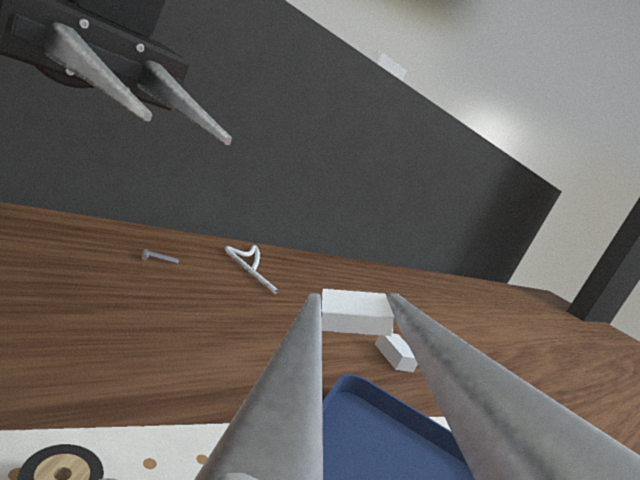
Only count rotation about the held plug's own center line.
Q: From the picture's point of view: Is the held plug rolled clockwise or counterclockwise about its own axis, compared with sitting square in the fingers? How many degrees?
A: Clockwise, 4°
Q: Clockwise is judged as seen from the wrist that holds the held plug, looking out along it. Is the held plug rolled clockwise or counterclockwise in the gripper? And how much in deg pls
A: Clockwise, 4°
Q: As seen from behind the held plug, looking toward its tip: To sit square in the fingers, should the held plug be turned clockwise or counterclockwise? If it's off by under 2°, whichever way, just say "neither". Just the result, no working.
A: Counterclockwise
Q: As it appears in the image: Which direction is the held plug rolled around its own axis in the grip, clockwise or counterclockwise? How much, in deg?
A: Clockwise, 4°
